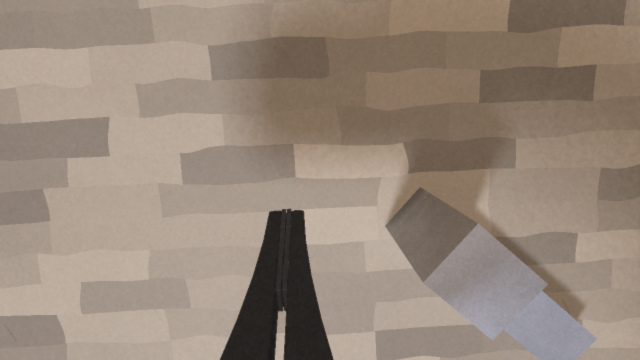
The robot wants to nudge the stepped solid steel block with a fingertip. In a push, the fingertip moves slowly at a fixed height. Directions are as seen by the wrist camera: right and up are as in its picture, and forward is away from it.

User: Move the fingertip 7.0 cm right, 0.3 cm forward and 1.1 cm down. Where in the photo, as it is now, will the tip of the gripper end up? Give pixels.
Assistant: (486, 248)

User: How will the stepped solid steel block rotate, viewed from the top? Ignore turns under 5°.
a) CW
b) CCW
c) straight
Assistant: a

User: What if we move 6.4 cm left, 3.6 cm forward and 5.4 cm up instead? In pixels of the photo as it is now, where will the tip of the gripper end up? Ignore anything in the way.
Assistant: (151, 90)

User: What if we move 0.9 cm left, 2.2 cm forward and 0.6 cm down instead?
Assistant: (271, 229)

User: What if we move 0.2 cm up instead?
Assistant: (287, 212)

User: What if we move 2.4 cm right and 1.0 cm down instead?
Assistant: (356, 249)

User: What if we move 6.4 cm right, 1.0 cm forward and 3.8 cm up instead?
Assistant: (459, 115)

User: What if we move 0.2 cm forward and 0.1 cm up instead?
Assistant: (288, 214)
